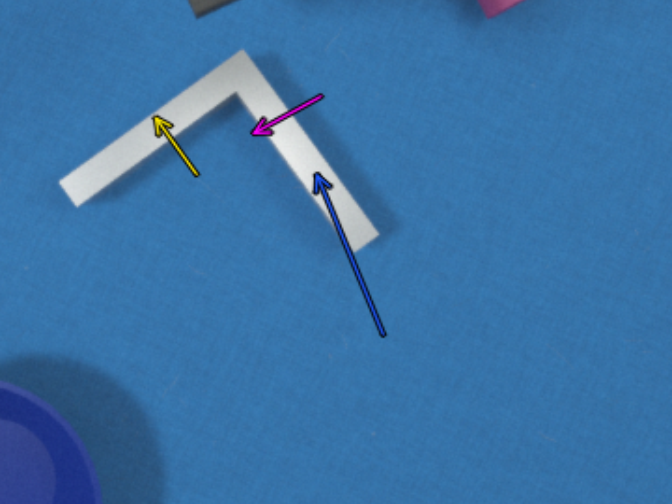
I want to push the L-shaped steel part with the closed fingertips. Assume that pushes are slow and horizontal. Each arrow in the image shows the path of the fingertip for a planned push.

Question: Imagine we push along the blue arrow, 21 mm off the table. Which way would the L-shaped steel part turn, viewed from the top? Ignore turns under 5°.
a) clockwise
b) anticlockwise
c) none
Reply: b
